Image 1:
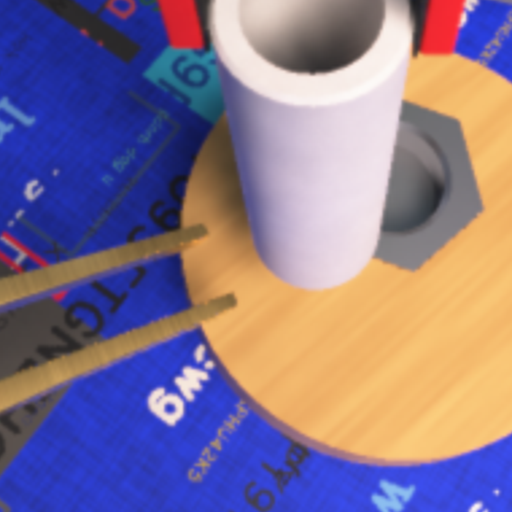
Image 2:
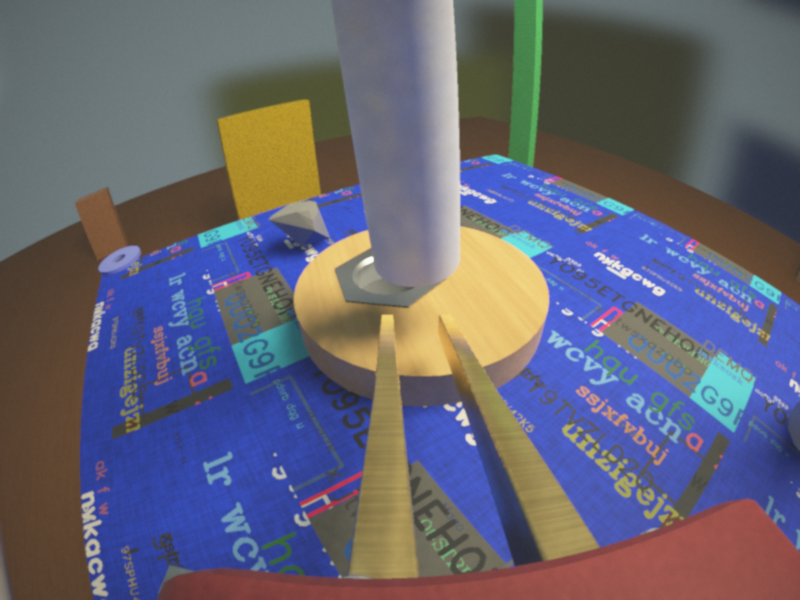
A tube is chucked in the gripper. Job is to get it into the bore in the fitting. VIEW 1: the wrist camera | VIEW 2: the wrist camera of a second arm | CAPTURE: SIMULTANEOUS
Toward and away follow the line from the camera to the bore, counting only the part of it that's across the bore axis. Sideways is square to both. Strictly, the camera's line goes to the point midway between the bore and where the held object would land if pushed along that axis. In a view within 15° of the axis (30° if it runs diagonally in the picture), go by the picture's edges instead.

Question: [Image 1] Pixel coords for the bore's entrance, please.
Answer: [391, 176]
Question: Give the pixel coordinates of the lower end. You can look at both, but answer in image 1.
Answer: [315, 226]
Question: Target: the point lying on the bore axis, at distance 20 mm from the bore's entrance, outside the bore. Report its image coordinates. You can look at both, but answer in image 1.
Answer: [402, 155]
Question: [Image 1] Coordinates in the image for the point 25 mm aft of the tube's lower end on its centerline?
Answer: [314, 199]
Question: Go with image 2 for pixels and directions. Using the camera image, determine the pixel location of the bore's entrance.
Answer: [388, 272]
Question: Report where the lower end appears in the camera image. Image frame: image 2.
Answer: [416, 258]
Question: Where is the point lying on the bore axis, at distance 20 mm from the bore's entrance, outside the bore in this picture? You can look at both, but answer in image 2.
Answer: [386, 242]
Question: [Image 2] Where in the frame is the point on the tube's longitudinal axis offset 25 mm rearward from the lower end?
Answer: [412, 209]
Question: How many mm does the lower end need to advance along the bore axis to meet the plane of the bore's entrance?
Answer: 32.7 mm
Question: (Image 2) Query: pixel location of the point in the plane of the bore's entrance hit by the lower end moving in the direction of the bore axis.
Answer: [417, 314]
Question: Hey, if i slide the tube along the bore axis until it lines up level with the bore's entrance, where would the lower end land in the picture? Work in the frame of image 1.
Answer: [303, 255]
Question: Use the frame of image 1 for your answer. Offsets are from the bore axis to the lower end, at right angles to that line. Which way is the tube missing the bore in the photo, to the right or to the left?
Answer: It's missing it to the left.
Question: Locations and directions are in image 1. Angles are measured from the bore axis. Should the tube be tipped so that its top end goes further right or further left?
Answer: right
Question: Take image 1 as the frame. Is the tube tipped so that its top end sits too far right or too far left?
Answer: left
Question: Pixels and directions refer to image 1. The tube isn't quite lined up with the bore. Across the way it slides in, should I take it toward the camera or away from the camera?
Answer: away
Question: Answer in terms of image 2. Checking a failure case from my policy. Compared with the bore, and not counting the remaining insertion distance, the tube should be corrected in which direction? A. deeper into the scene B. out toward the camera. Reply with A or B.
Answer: A
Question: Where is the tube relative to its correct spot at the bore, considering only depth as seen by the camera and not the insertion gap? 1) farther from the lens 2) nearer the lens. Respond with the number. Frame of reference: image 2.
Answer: 2
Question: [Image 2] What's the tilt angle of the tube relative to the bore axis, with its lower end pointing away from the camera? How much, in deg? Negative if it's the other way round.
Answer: +6
